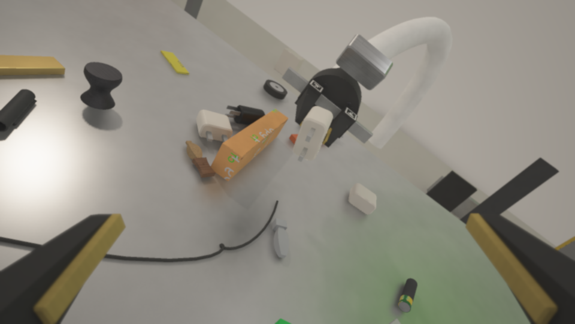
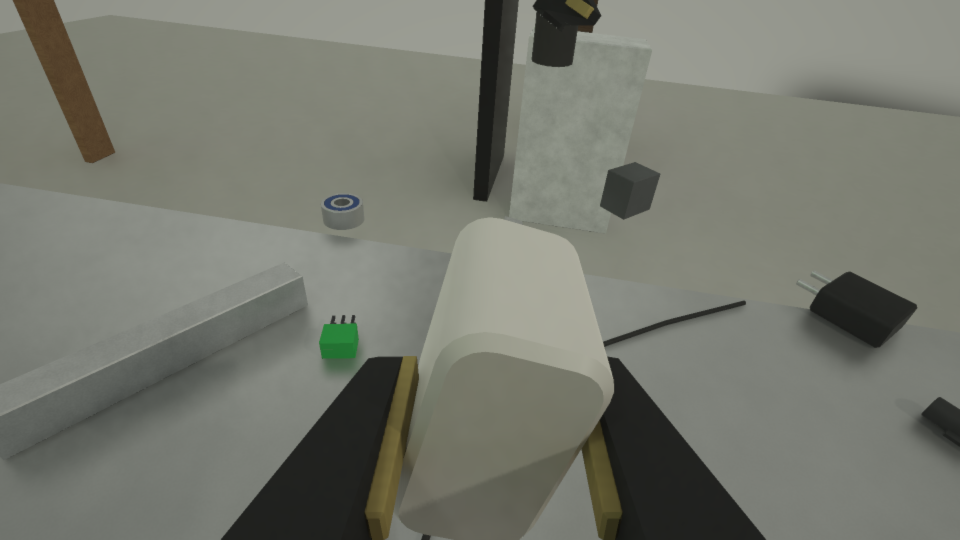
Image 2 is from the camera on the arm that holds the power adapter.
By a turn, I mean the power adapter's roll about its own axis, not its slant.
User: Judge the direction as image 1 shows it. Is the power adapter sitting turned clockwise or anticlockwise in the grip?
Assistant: anticlockwise

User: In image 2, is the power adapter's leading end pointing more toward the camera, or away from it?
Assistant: away

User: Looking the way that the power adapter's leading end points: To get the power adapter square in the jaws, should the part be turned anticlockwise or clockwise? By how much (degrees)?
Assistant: anticlockwise, 17°

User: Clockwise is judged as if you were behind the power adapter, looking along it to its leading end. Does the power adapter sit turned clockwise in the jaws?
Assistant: yes

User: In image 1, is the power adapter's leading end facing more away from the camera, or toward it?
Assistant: toward

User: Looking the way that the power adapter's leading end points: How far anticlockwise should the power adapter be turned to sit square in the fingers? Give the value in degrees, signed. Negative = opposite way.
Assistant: 17
